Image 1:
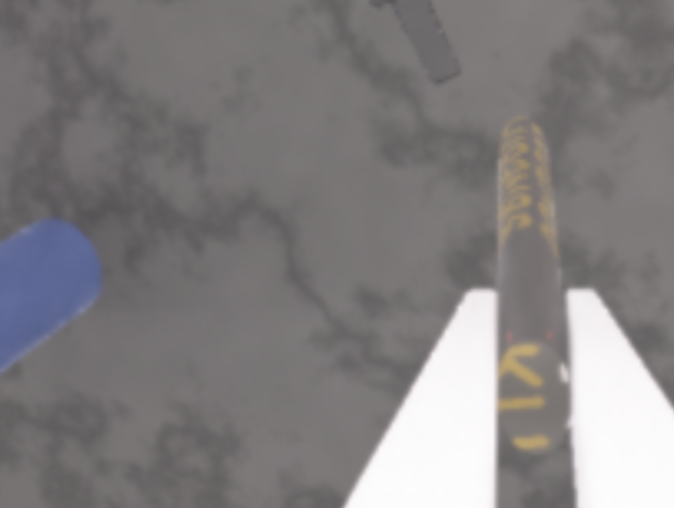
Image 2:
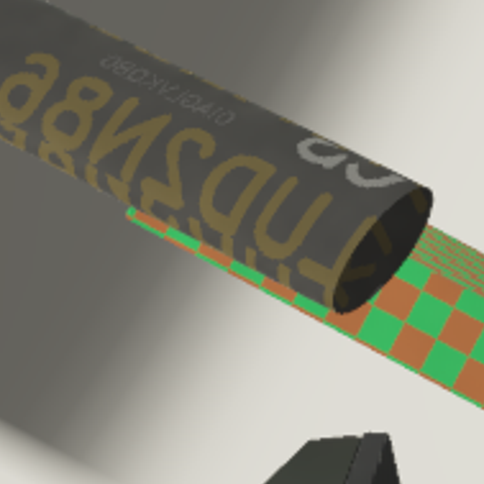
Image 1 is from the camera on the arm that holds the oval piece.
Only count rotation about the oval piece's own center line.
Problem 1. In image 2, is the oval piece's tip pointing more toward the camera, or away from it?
Toward
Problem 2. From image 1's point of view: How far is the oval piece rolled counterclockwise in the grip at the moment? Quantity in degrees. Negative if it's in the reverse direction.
6
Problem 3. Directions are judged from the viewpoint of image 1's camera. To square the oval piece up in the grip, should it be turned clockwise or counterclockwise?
Clockwise
